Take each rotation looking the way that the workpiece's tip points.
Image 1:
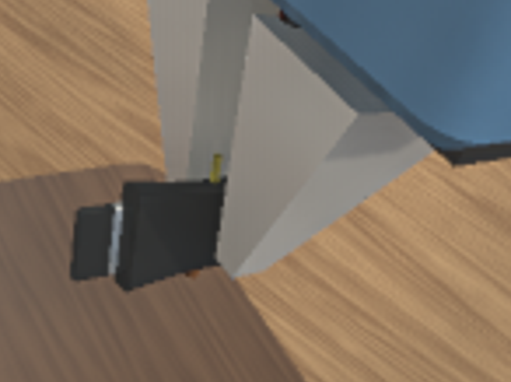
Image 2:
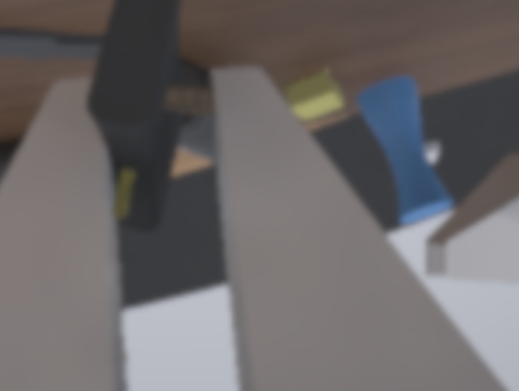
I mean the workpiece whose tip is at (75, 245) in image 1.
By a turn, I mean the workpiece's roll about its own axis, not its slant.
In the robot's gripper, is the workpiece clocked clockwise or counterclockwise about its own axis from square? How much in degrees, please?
clockwise, 15°
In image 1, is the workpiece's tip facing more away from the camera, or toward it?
toward
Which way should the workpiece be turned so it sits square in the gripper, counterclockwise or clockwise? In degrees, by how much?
counterclockwise, 15°
